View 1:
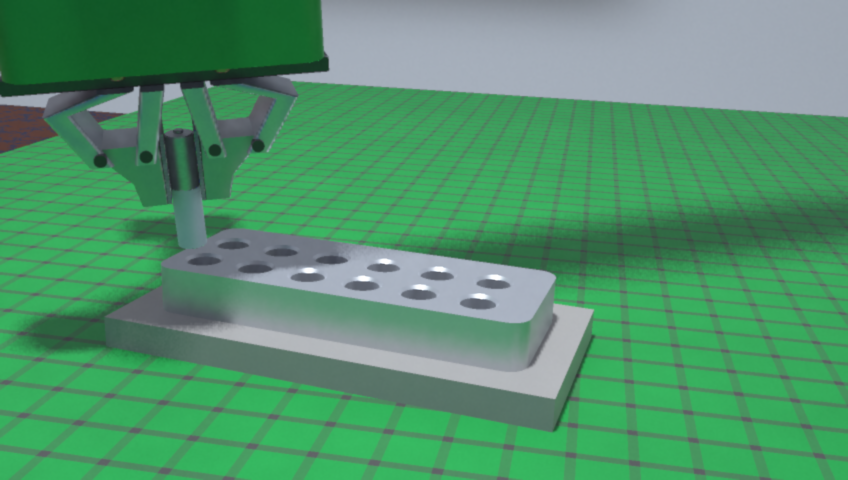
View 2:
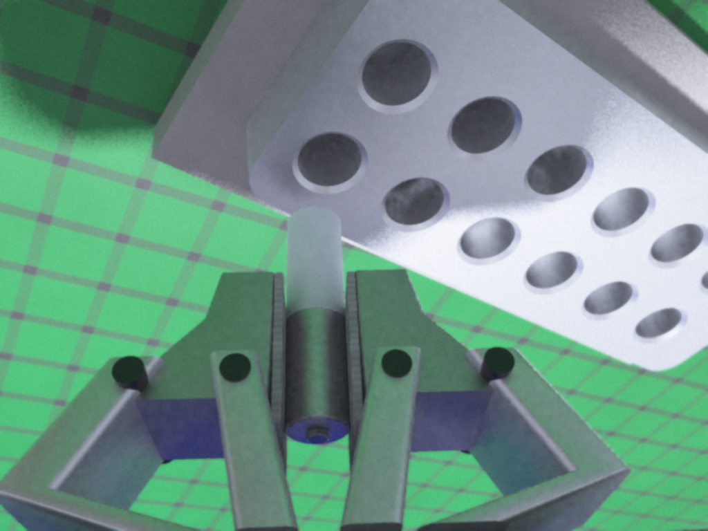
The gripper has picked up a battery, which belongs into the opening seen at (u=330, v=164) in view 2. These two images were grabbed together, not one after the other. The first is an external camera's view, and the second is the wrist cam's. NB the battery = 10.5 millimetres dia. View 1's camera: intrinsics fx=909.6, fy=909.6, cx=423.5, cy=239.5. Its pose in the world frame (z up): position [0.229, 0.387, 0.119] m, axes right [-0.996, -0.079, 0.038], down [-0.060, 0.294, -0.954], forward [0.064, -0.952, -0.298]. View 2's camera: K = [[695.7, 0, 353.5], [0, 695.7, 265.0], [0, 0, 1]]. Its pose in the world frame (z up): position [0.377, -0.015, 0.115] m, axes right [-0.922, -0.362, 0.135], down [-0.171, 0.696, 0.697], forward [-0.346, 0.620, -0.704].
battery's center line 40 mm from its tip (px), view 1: (179, 143)
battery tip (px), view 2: (314, 223)
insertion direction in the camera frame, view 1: [-0.04, 0.95, 0.30]
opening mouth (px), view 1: (204, 259)
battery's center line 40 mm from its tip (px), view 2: (317, 408)
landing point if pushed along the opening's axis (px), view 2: (309, 194)
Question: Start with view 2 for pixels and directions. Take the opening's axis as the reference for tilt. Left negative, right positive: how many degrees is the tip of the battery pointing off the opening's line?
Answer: 6°
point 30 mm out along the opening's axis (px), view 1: (201, 184)
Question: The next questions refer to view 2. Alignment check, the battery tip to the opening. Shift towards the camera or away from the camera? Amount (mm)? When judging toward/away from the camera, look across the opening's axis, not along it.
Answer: towards, 6.9 mm
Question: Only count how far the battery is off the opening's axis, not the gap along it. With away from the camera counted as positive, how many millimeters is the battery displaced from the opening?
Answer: 6.9 mm
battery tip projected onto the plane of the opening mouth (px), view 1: (193, 265)
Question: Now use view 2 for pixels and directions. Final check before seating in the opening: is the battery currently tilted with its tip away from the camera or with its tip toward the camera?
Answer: It is tilted with its tip 7° toward the camera.
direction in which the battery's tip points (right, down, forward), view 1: [0.01, 0.90, 0.43]
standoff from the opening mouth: 8.9 mm
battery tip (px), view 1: (192, 243)
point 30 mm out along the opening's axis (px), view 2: (350, 269)
